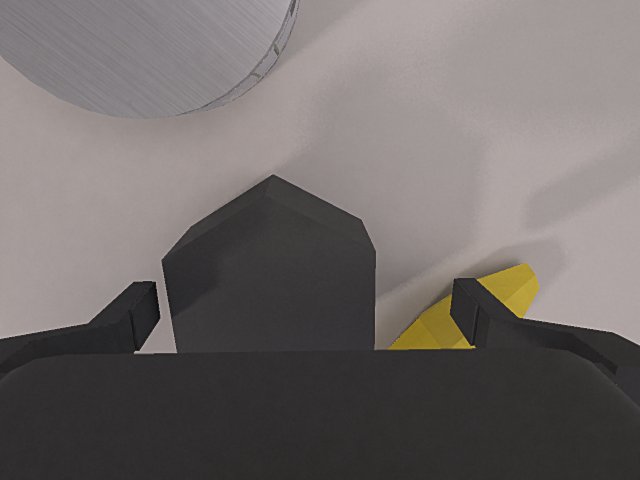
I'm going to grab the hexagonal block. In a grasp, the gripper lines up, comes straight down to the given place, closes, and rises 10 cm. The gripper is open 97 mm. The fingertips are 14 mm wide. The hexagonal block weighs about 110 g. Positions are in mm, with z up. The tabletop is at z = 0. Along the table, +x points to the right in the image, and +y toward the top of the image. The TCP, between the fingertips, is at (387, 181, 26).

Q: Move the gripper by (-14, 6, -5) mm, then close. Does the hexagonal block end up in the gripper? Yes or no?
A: Yes

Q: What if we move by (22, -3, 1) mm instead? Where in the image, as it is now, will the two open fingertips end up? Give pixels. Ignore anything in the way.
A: (227, 307) and (517, 303)

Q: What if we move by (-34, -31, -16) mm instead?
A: (93, 353) and (343, 349)

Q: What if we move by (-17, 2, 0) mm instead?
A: (104, 293) and (401, 290)

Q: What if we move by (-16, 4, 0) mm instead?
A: (106, 290) and (404, 286)

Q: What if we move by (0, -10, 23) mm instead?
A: (136, 366) and (473, 361)

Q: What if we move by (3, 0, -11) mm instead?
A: (176, 285) and (448, 282)
